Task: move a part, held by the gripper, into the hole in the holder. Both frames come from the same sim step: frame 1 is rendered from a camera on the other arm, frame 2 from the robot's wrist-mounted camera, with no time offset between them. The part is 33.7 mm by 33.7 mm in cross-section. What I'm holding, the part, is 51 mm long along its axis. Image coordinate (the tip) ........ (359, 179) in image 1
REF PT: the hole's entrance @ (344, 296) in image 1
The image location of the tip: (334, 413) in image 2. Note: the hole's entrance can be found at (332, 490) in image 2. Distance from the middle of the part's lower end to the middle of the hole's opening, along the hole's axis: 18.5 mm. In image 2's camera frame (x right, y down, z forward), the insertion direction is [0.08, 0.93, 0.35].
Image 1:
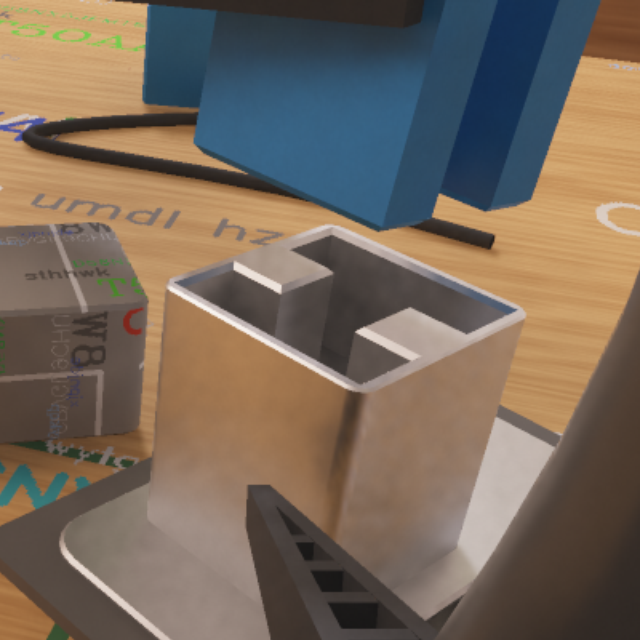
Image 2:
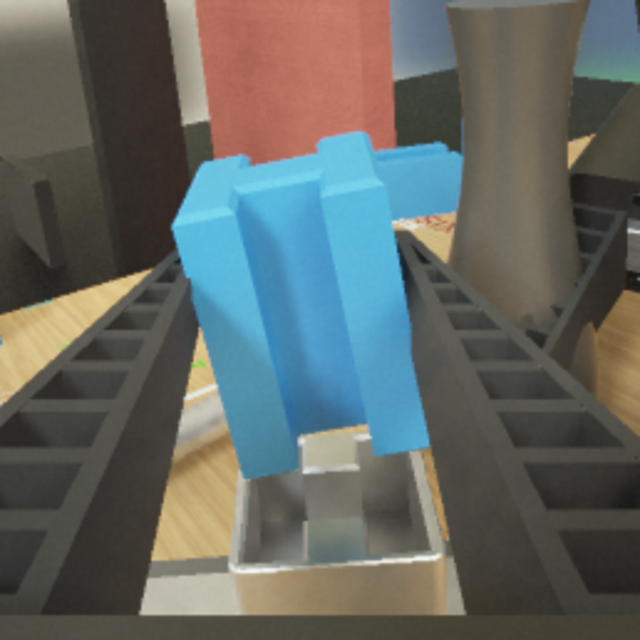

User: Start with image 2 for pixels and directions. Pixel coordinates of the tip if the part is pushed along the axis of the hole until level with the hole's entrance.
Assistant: (340, 490)

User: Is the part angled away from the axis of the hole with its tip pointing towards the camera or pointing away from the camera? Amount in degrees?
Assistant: 0 deg

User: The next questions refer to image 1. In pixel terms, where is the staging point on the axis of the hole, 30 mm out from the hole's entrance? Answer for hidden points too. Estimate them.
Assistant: (382, 94)

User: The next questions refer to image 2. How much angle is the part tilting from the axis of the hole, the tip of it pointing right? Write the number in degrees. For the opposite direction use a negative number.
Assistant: 7

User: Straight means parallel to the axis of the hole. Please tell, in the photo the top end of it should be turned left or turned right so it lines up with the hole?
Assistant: right

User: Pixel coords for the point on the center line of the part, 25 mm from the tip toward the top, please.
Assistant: (308, 300)

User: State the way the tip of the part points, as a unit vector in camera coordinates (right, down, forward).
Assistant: [0.20, 0.92, 0.33]

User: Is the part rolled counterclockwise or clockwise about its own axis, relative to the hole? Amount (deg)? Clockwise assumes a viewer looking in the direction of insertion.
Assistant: 1 deg clockwise

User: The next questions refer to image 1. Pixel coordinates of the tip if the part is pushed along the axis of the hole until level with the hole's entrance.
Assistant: (337, 299)

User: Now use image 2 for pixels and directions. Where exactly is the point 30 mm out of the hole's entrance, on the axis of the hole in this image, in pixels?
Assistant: (321, 362)

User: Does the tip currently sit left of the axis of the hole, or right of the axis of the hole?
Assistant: right

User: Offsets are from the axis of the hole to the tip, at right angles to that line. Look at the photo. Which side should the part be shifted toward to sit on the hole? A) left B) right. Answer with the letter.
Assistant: A
